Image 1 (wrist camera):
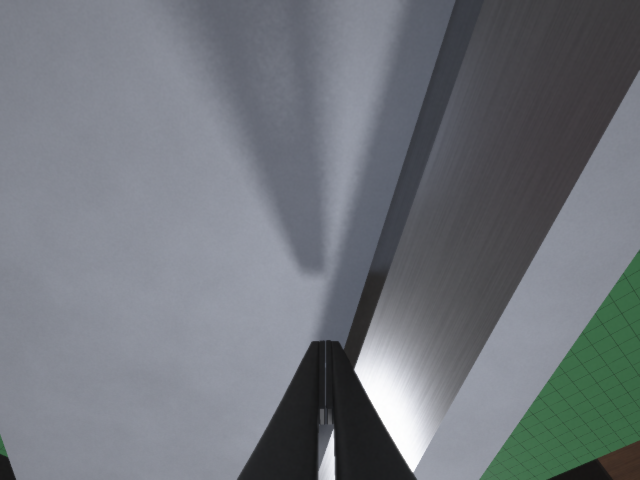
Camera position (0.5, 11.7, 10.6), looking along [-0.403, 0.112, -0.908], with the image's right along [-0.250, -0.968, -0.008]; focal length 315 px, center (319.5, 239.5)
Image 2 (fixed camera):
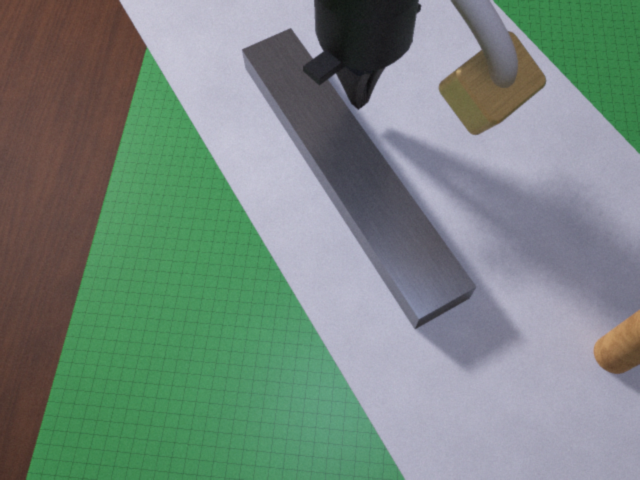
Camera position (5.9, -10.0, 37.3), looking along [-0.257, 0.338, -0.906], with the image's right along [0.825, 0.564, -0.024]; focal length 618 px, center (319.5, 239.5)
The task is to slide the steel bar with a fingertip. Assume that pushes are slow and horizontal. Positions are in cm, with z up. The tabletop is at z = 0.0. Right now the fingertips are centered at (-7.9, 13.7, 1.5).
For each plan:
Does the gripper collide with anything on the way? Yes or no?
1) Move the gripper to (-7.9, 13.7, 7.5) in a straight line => No
